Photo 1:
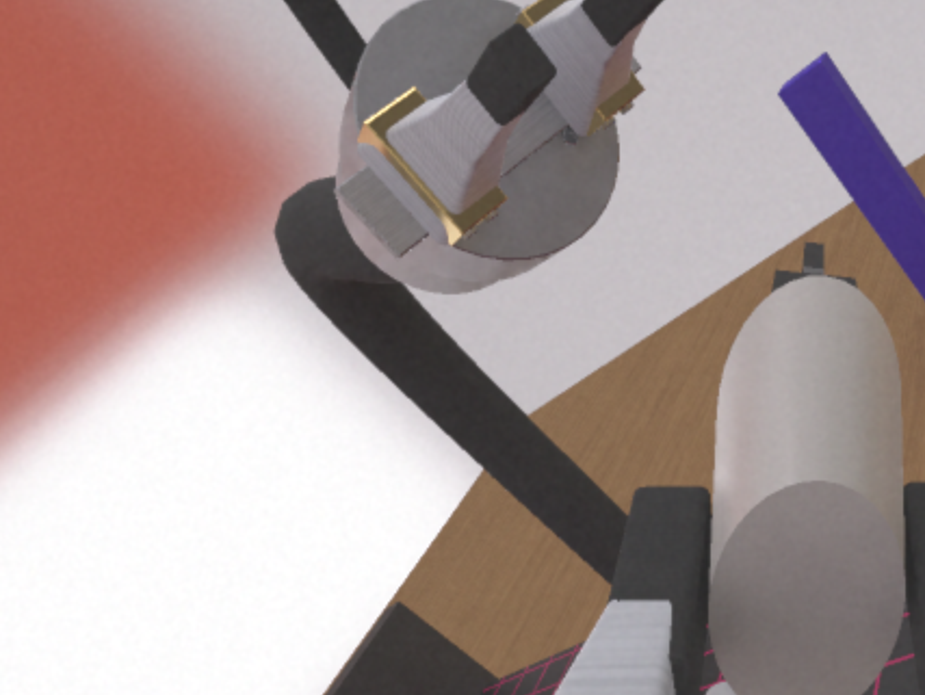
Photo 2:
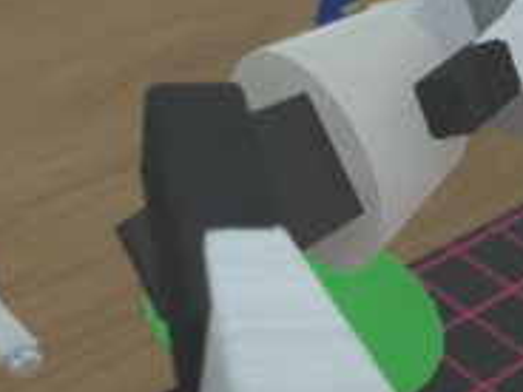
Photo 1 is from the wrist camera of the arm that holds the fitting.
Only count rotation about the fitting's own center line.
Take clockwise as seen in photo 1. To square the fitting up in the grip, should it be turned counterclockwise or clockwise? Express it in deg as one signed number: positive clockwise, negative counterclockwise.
-7
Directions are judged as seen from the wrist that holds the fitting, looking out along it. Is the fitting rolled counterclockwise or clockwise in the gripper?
clockwise
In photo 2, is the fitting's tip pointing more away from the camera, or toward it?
toward
